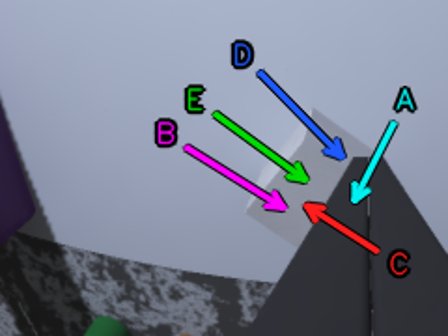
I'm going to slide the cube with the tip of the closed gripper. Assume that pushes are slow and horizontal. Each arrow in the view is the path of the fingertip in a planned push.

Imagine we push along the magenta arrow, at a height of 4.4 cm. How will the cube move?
It slides, and turns counterclockwise by about 25° (seen from above).
